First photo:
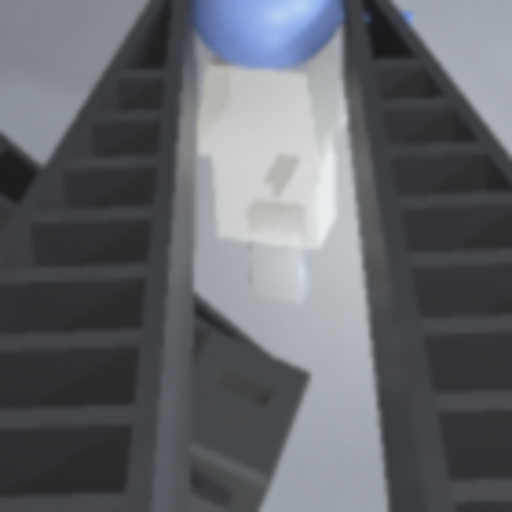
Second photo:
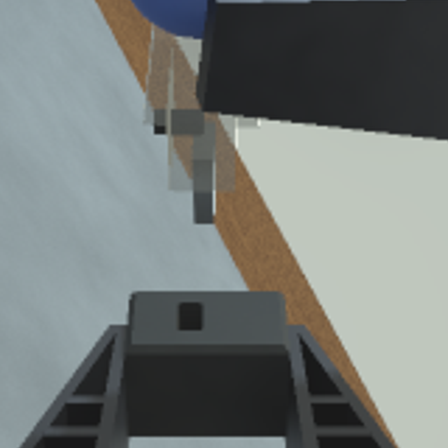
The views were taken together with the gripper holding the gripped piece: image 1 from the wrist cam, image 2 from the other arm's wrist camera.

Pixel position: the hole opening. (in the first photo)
[243, 386]
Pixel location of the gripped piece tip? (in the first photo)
[280, 294]
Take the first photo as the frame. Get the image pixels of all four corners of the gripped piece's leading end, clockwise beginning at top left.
[258, 284], [309, 291], [303, 304], [251, 297]
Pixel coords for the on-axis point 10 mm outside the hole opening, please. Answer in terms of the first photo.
[263, 338]
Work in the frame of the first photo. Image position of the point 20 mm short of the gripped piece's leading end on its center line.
[274, 171]
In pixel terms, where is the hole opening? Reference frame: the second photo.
[189, 316]
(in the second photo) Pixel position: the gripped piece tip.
[204, 206]
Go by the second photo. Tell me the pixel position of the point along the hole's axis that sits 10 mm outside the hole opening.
[189, 264]
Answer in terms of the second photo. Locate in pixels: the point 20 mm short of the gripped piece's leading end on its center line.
[203, 112]
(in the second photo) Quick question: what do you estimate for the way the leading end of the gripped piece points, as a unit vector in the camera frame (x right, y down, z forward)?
[0.01, 0.56, 0.83]
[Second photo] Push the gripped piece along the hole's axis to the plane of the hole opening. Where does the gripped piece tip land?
[204, 316]
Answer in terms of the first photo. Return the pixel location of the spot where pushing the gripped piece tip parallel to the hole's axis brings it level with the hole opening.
[238, 397]
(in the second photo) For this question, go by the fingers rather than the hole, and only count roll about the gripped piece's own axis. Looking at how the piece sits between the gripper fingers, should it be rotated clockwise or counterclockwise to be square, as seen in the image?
Counterclockwise
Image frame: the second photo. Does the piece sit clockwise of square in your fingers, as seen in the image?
Yes
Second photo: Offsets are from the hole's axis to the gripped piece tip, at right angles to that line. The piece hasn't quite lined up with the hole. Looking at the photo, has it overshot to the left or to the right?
It has overshot to the right.
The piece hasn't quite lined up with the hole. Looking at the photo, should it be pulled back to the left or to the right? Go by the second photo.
It should be pulled back to the left.
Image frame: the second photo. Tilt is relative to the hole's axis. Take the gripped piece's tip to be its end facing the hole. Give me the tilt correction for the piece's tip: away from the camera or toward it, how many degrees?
Toward the camera, 21°
